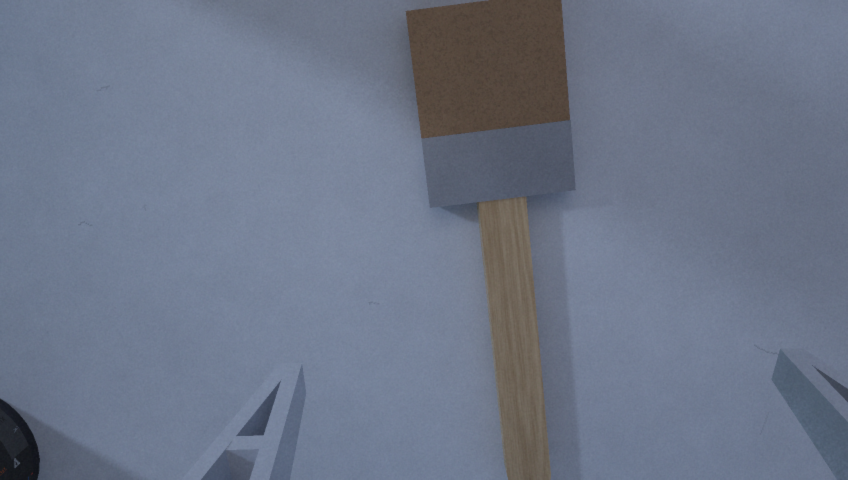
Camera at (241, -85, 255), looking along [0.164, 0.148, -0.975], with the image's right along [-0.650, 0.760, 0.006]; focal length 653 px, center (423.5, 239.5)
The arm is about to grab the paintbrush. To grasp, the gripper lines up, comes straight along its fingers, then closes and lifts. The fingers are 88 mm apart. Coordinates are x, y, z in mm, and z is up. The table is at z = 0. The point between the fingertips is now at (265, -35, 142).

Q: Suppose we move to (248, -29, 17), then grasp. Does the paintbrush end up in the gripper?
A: No

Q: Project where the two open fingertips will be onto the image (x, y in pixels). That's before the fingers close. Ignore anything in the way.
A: (405, 211) and (643, 204)

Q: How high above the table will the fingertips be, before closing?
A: 17 mm

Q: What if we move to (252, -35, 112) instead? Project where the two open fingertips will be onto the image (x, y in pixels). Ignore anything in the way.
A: (363, 280) and (751, 269)

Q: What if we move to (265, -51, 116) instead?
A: (267, 284) and (664, 273)

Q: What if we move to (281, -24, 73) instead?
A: (340, 340) and (637, 331)

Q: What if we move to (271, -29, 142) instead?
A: (309, 419) and (773, 406)

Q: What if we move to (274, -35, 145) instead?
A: (271, 419) and (748, 405)

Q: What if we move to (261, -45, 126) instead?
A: (291, 299) and (717, 286)

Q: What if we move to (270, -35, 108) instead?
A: (314, 333) and (684, 322)
